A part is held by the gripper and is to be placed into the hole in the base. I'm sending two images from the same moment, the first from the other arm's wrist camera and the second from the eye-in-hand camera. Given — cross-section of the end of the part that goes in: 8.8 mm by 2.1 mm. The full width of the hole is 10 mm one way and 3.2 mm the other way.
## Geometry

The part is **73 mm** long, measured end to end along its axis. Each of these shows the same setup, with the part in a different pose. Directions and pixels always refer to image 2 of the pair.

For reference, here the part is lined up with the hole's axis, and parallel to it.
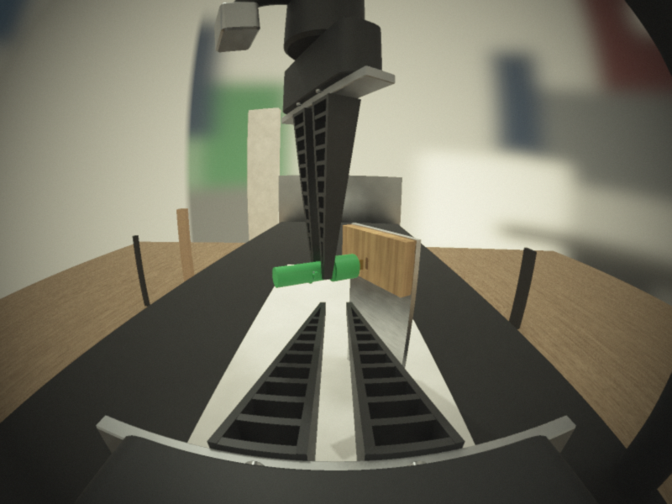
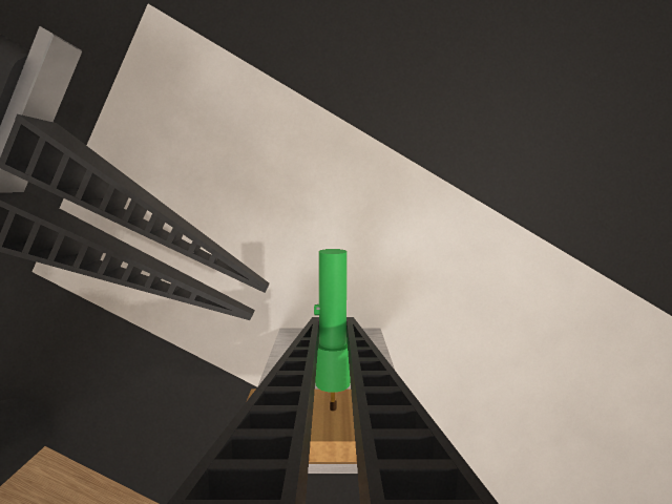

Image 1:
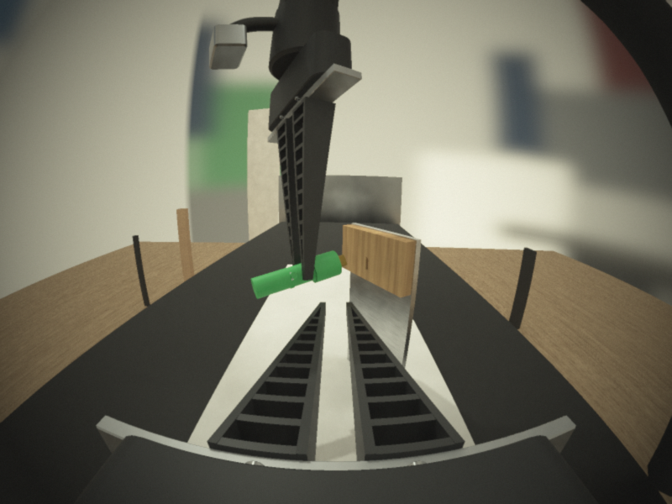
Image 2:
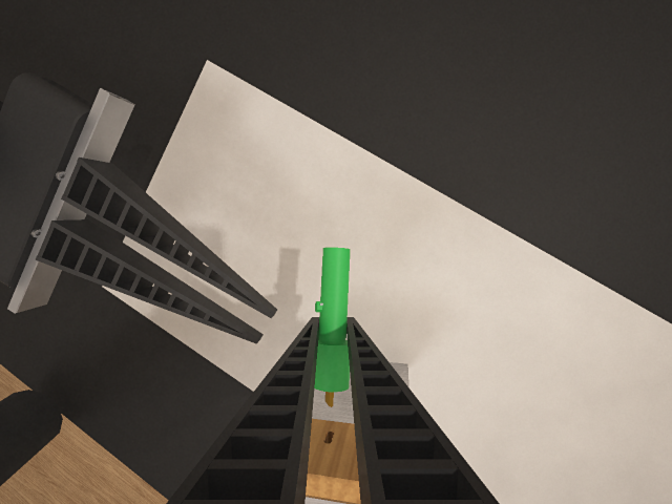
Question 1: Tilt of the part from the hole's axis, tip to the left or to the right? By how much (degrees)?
left, 2°

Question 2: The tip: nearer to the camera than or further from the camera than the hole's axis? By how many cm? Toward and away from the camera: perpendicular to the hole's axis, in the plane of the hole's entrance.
nearer, 0.59 cm

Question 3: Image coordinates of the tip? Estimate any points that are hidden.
(328, 403)

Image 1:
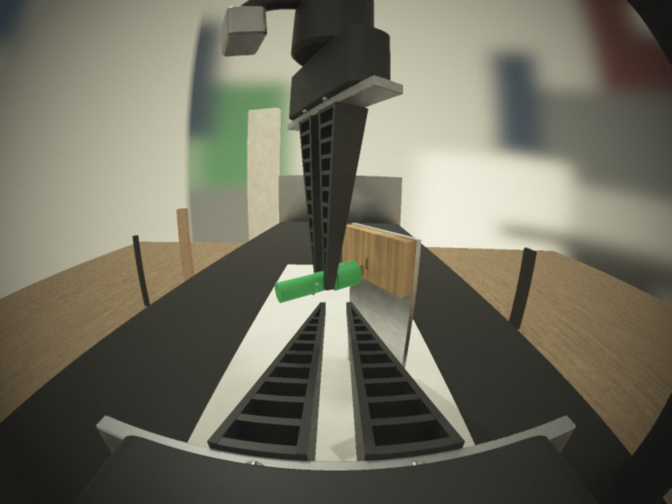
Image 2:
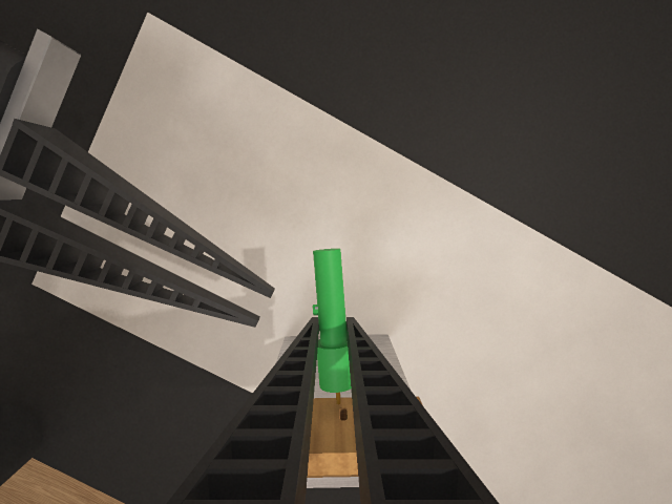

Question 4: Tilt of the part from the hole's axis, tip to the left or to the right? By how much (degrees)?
right, 3°

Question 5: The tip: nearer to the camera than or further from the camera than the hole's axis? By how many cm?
further, 0.40 cm

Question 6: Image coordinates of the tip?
(338, 400)

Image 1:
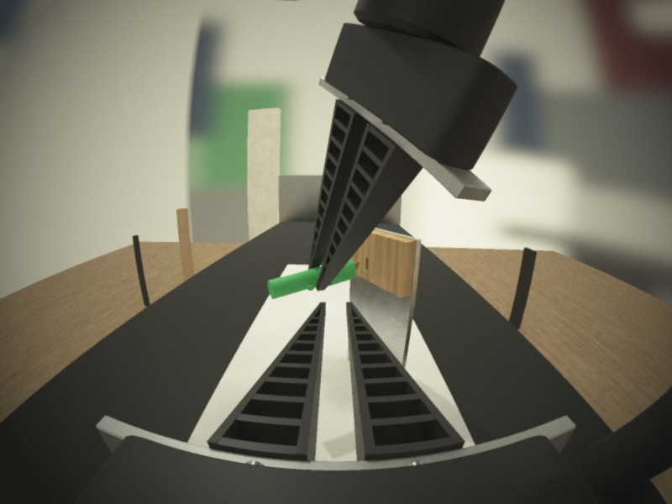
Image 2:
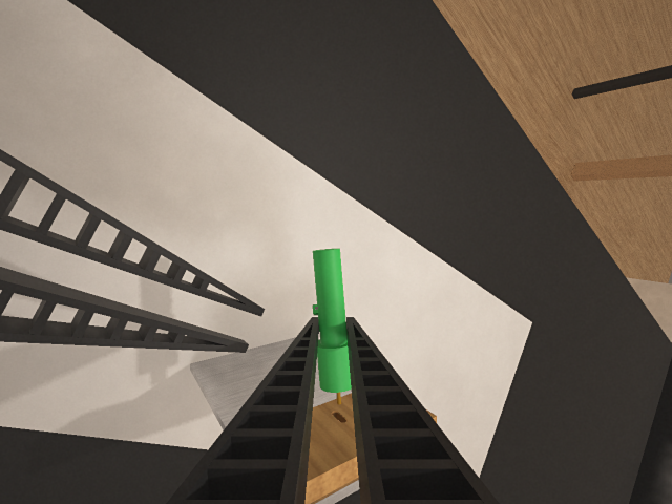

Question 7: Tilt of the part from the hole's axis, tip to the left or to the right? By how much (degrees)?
right, 4°

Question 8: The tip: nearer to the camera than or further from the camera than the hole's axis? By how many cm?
0.00 cm

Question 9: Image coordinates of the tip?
(339, 400)
